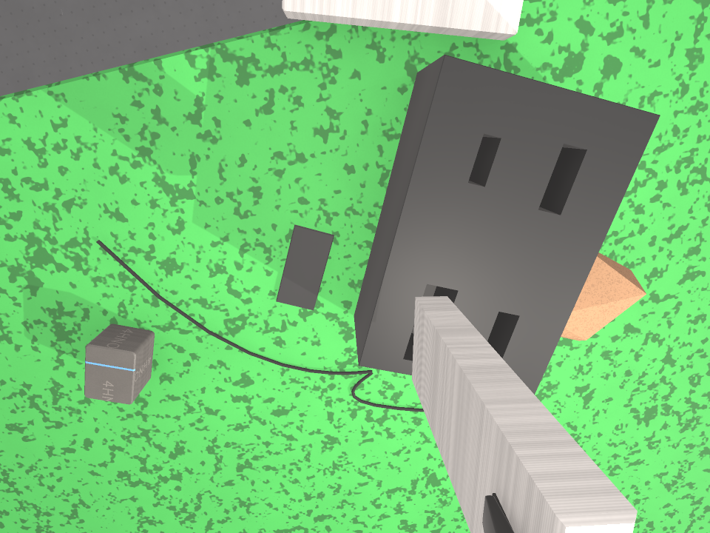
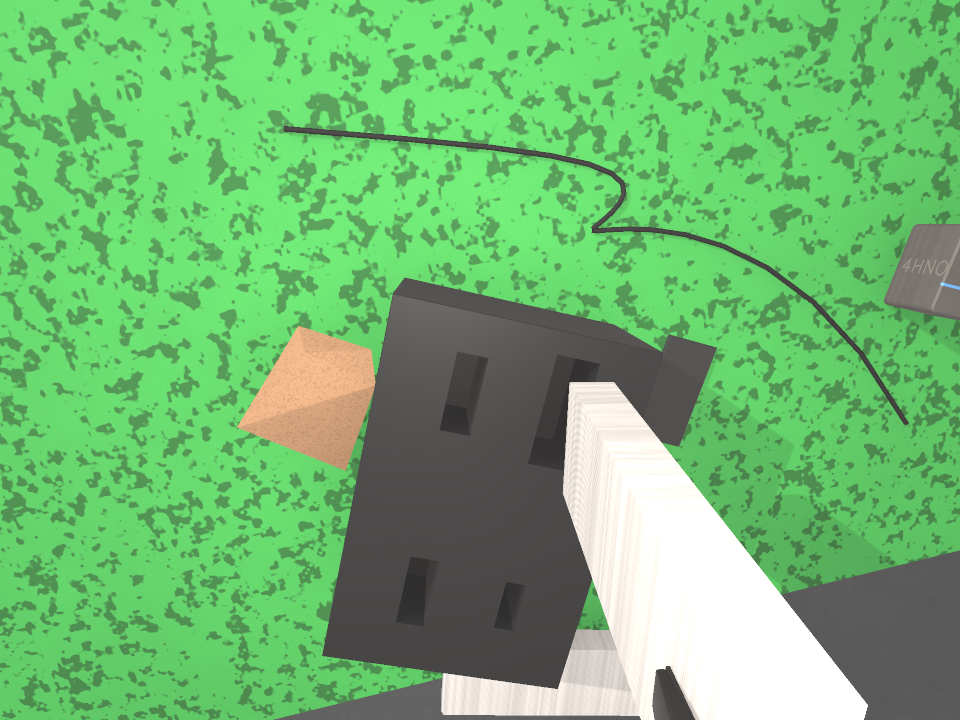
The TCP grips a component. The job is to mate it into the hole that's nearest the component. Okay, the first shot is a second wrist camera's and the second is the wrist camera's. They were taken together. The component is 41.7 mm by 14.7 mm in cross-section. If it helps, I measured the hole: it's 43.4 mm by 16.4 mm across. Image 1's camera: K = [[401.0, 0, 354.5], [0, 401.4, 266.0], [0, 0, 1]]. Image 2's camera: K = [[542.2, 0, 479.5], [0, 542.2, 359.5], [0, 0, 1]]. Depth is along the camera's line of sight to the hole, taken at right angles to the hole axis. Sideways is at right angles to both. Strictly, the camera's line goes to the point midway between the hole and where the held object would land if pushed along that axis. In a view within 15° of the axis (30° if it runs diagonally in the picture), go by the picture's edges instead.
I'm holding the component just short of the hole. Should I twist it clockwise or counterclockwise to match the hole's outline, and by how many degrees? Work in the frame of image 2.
Clockwise, 13 degrees.
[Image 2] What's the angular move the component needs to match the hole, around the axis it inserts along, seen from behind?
13 degrees clockwise
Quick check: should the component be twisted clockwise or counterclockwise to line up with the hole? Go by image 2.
clockwise
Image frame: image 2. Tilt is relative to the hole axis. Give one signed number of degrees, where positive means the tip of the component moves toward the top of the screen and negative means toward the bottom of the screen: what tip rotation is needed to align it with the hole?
-5
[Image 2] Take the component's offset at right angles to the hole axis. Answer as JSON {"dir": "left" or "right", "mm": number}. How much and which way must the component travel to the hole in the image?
{"dir": "left", "mm": 4.5}
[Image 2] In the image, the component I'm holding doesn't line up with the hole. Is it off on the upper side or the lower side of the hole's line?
lower
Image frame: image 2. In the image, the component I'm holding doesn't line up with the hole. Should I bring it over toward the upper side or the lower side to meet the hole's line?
upper
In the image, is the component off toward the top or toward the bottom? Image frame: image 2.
Bottom
